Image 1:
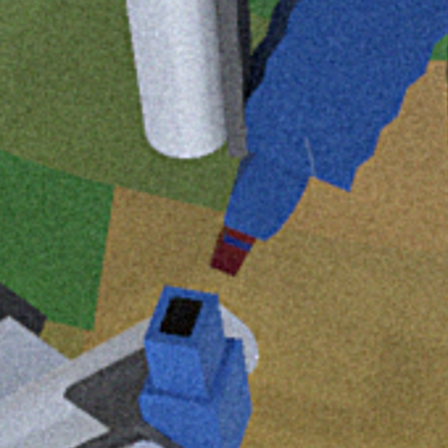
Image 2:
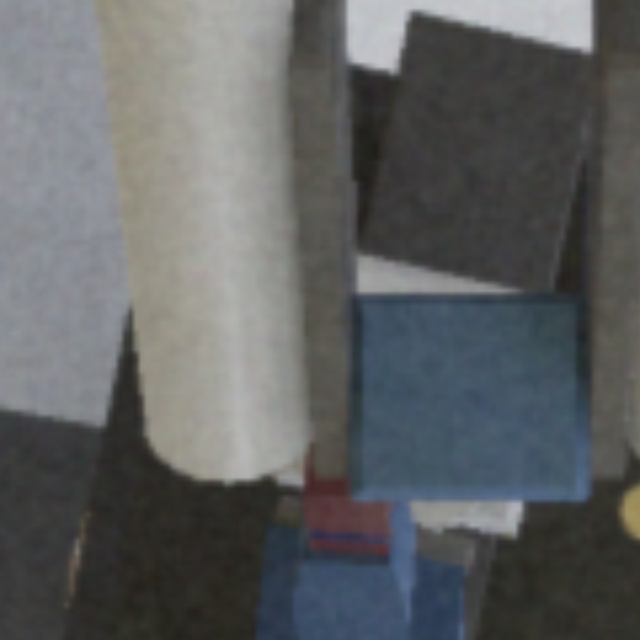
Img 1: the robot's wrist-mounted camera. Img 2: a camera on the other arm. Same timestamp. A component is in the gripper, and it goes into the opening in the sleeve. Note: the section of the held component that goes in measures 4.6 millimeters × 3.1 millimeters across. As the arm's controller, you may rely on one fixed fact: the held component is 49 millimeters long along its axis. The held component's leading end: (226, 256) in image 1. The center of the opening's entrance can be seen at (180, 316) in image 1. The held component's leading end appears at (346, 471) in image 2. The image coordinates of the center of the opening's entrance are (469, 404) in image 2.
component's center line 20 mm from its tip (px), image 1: (289, 141)
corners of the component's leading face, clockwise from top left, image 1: (217, 235), (243, 245), (235, 278), (208, 267)
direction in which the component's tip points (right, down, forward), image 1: [-0.37, 0.43, 0.83]
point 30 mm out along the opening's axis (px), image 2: (469, 410)
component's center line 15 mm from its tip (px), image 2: (354, 573)
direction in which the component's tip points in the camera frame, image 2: [0.01, -0.22, -0.98]
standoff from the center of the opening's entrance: 3 mm
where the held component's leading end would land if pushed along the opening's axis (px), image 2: (343, 471)
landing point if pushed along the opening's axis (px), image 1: (228, 275)
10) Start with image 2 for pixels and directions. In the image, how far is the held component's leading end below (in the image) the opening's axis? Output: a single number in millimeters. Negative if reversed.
4
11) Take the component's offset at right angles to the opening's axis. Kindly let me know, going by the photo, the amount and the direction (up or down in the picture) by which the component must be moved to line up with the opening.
Up, 4 mm
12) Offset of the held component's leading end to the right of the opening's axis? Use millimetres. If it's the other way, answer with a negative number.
-7
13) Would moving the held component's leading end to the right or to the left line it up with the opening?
right
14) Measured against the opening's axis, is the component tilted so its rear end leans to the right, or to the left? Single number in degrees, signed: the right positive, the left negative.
0
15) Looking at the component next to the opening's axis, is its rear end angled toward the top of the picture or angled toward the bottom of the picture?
down
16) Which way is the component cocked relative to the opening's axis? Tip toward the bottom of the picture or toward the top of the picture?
up
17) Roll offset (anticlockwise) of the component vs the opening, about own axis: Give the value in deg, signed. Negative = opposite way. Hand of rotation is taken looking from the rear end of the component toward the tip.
4
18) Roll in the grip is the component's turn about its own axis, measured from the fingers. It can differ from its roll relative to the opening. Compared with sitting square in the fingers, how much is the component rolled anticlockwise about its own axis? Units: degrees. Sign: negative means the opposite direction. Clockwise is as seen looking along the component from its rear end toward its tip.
-10
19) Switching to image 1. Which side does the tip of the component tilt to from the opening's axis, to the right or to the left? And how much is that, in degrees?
22° left
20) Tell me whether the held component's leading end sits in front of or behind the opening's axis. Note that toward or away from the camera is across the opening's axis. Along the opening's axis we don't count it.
behind
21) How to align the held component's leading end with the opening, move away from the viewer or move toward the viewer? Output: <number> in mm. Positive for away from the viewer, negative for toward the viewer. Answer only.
-5
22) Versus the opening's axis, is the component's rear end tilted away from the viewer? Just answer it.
no
